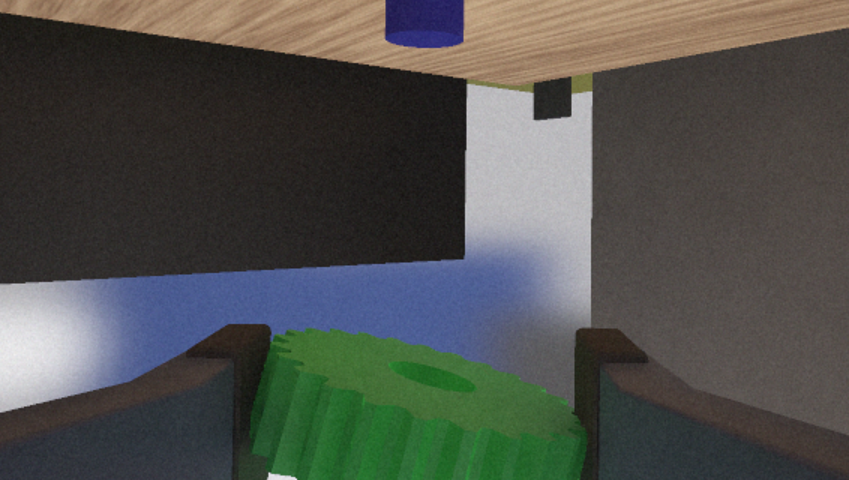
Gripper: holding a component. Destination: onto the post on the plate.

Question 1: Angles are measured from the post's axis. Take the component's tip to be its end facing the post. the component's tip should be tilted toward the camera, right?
yes

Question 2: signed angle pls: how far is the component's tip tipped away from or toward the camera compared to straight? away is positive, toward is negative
+2°

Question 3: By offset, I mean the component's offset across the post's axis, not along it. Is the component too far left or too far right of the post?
right

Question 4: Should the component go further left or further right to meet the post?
left

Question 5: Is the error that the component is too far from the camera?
No

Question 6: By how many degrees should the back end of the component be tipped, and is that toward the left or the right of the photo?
14°, toward the right.

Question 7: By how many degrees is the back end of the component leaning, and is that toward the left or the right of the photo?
14°, toward the left.
